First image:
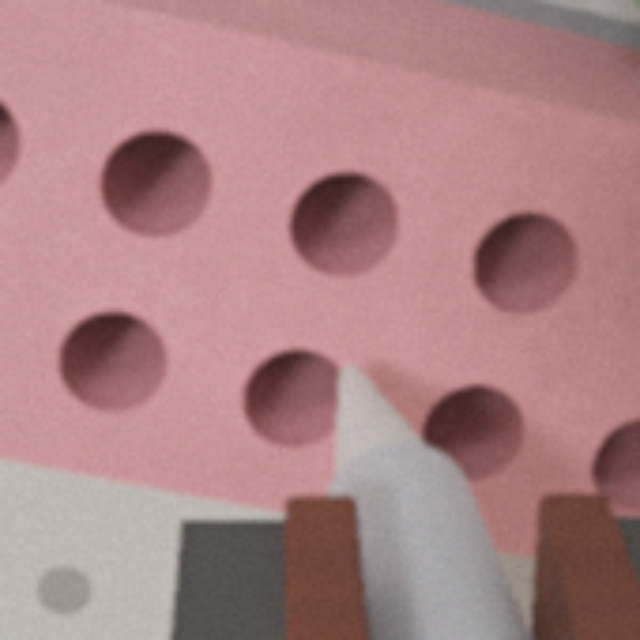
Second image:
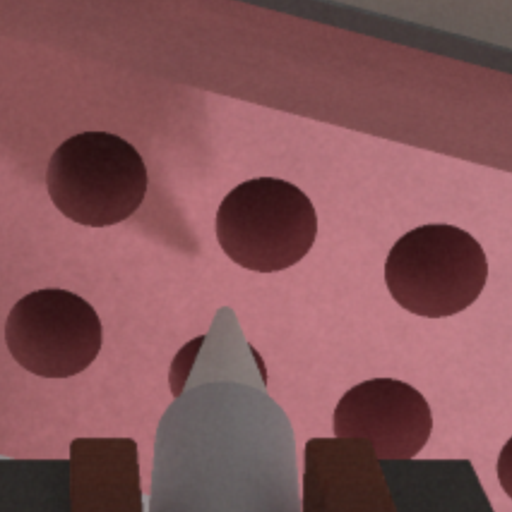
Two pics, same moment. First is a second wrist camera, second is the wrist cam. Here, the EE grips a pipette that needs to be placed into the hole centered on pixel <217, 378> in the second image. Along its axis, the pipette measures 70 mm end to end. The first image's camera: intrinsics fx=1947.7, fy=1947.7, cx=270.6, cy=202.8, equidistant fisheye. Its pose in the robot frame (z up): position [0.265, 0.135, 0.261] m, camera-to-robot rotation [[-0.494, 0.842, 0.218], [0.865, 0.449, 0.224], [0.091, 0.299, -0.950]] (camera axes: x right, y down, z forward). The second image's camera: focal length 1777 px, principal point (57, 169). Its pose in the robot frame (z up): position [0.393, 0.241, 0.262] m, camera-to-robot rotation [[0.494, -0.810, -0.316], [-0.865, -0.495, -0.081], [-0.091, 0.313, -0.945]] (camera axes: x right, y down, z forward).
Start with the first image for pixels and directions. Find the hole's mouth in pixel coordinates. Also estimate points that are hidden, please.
(344, 224)
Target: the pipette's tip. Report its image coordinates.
(350, 374)
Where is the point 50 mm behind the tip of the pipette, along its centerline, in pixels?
(426, 599)
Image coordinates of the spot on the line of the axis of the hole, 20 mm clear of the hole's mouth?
(369, 286)
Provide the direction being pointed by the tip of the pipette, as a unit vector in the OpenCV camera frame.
[-0.09, -0.30, 0.95]
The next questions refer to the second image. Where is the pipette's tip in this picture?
(225, 315)
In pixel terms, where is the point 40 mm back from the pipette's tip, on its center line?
(224, 476)
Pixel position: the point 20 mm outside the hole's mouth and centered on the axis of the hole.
(216, 451)
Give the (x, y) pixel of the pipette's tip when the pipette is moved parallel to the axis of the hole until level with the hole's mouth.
(225, 280)
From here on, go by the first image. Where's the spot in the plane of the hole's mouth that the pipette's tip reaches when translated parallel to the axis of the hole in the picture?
(338, 337)
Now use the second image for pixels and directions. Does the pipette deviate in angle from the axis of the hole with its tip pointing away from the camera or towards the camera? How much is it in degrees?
0°
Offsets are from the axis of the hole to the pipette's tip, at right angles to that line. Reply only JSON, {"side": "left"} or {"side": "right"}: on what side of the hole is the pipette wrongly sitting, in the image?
{"side": "right"}
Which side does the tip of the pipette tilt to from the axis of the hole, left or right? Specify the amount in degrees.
0°
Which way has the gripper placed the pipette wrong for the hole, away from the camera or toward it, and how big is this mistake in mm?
Toward the camera, 13 mm.
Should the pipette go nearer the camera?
No
